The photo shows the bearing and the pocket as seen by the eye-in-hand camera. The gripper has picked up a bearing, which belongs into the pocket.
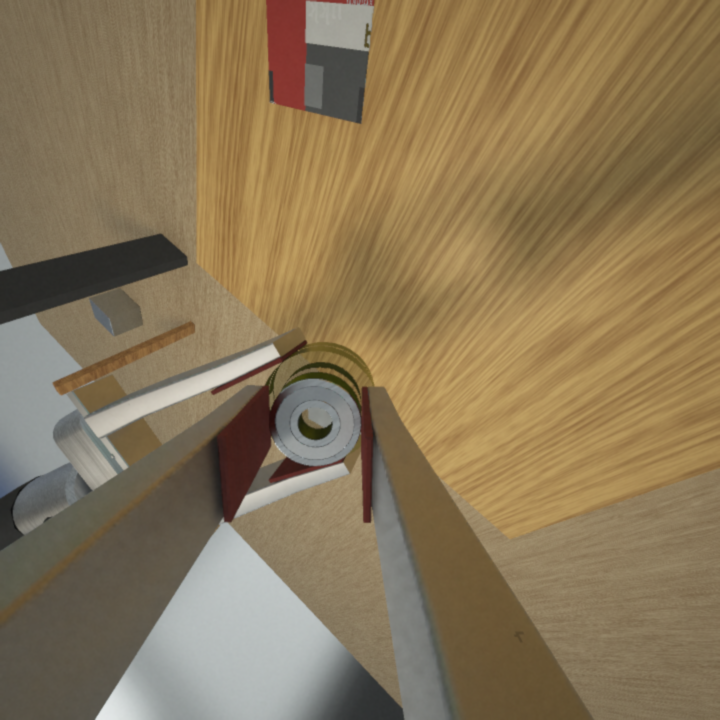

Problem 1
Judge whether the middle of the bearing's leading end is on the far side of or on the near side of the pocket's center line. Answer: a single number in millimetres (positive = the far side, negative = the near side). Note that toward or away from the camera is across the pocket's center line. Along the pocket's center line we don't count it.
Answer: 0.1

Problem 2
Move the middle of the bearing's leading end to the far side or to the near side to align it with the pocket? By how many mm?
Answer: near side, 0.1 mm
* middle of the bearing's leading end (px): (318, 413)
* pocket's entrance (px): (319, 408)
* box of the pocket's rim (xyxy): [277, 367, 361, 447]
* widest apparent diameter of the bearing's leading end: 86 px
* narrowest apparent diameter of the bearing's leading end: 80 px
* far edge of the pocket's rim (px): (308, 445)
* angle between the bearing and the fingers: 0°
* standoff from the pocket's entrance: 4.9 mm
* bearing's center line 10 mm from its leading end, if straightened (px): (315, 423)
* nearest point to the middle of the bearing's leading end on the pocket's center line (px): (318, 413)
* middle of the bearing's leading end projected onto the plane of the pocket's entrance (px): (319, 408)
